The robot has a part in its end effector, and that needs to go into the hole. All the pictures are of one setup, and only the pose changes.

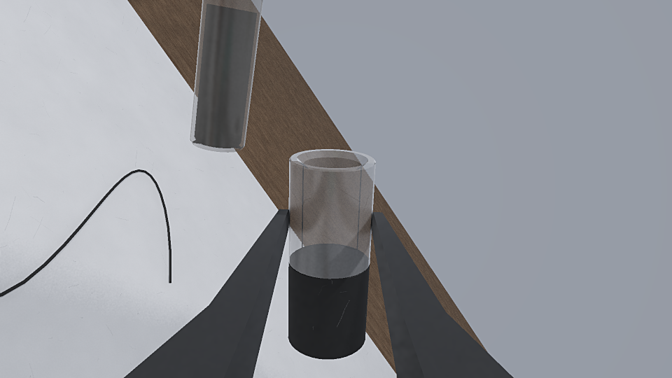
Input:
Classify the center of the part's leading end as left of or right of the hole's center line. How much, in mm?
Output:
Left, 30 mm
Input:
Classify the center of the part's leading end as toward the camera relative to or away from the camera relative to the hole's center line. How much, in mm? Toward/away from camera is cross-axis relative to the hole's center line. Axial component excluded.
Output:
Away, 7 mm
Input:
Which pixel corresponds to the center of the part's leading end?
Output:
[217, 145]
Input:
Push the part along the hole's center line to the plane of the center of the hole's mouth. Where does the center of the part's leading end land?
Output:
[217, 151]
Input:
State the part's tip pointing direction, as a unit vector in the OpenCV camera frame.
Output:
[-0.18, 0.94, 0.30]

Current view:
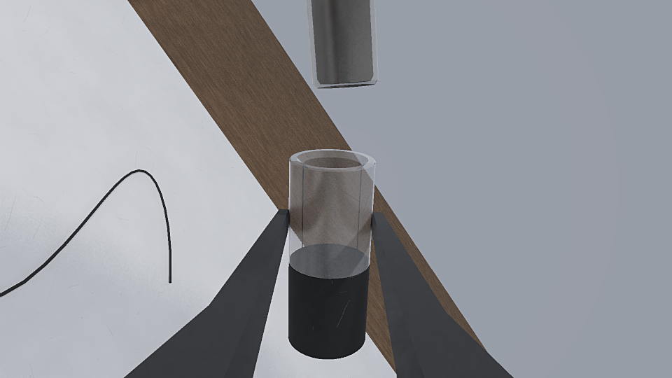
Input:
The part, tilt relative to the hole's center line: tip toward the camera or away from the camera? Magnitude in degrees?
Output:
Toward, 4 degrees
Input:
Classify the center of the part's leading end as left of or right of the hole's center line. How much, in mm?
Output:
Right, 3 mm
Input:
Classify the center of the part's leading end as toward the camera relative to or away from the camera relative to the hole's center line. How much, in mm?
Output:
Toward, 16 mm
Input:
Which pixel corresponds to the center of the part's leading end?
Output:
[345, 86]
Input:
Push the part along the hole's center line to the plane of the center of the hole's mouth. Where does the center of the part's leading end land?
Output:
[342, 176]
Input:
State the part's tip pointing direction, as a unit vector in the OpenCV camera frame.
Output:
[0.07, 0.97, 0.24]

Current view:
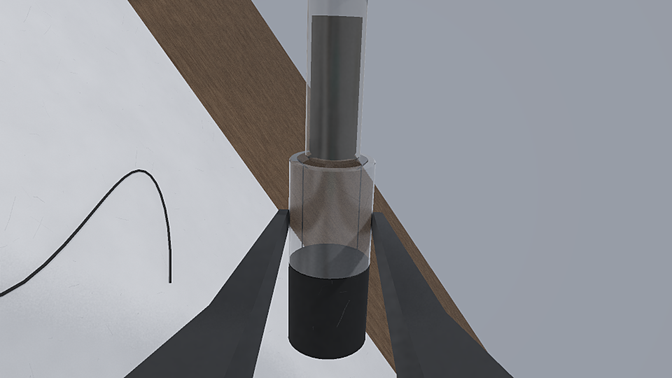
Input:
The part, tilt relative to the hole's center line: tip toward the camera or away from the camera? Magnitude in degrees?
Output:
0 degrees
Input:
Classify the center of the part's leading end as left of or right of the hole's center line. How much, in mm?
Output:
0 mm
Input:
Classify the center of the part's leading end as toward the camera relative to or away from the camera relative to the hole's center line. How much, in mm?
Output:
0 mm
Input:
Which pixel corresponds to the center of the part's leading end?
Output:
[332, 157]
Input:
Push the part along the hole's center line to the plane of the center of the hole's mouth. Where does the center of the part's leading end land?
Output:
[332, 158]
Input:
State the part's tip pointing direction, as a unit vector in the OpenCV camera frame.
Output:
[-0.03, 0.95, 0.31]

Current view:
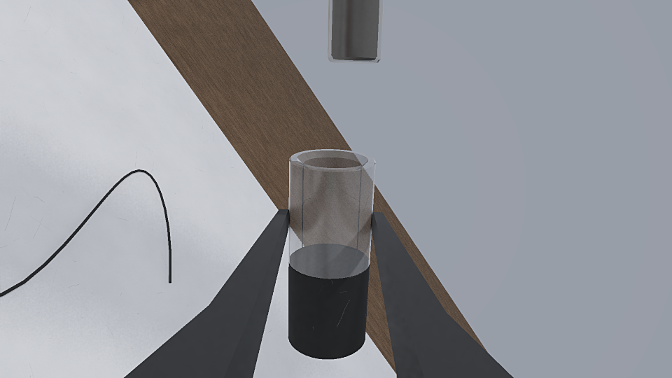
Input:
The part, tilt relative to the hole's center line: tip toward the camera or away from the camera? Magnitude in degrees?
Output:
Toward, 6 degrees
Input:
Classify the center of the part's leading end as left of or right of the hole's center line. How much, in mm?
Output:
Right, 5 mm
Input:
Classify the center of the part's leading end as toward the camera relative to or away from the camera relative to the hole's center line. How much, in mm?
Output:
Away, 10 mm
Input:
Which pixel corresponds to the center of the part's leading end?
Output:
[353, 62]
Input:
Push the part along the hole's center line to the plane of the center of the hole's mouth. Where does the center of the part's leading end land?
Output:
[350, 150]
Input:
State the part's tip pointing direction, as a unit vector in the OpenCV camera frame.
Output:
[-0.03, 0.98, 0.21]

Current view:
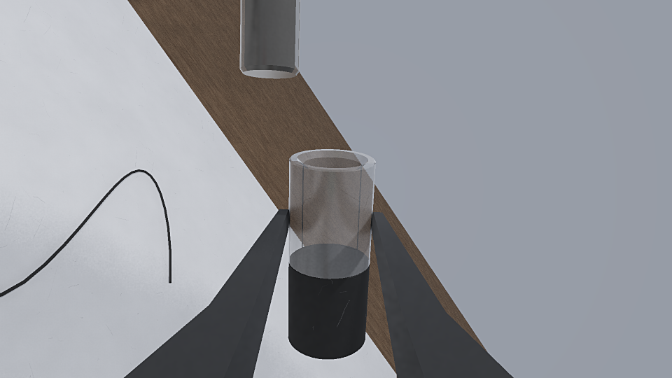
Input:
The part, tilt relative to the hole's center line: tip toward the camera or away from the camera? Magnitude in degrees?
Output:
Toward, 14 degrees
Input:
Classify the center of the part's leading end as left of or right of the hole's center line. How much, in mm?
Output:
Left, 16 mm
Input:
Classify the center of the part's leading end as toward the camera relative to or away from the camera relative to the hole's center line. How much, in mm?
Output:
Toward, 1 mm
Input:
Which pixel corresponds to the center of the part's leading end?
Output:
[269, 74]
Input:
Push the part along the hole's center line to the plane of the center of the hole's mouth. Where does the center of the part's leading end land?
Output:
[270, 158]
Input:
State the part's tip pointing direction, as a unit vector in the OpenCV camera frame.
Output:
[-0.02, 1.00, 0.07]

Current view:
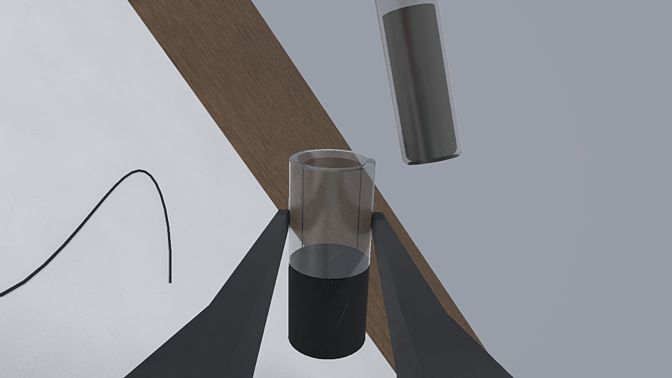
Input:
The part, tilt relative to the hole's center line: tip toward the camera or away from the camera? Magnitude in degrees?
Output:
Toward, 9 degrees
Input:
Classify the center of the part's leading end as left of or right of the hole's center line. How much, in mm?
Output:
Right, 25 mm
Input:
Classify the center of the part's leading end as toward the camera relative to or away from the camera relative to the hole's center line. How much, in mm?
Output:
Toward, 8 mm
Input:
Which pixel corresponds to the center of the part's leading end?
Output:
[432, 159]
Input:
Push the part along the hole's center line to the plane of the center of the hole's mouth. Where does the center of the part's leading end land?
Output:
[431, 172]
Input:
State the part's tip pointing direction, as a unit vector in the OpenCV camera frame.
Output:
[0.19, 0.97, 0.13]

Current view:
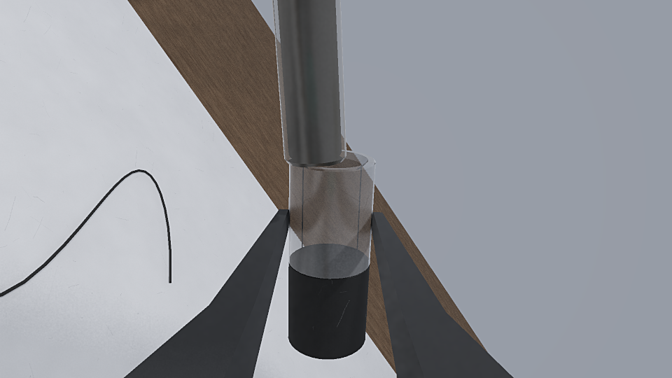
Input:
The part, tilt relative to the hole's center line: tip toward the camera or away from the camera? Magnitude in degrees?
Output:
0 degrees
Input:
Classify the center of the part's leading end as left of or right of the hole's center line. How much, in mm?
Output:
Left, 4 mm
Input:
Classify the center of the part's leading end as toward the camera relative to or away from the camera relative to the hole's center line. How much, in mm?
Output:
Toward, 15 mm
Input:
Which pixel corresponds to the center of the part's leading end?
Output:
[315, 160]
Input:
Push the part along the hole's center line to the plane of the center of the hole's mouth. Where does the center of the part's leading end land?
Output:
[315, 173]
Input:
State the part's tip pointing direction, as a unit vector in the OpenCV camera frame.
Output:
[0.04, 0.95, 0.30]

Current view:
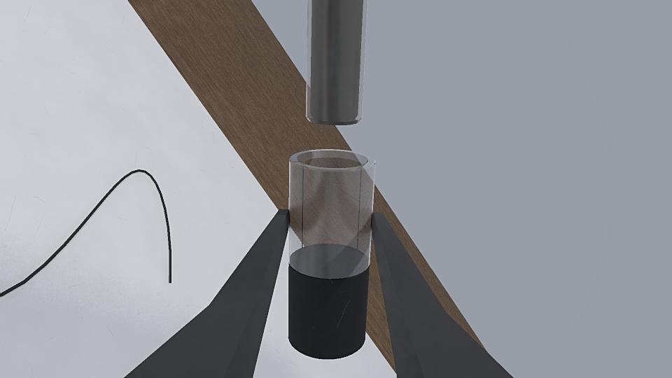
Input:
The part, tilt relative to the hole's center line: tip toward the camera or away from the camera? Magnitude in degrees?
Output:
0 degrees
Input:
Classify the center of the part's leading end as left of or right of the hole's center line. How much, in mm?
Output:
0 mm
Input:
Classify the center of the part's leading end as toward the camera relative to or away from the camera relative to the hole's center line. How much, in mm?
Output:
0 mm
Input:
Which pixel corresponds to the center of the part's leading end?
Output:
[333, 120]
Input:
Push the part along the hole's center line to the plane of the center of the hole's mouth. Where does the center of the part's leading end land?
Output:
[332, 158]
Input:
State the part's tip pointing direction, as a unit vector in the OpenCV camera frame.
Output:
[-0.03, 0.95, 0.30]
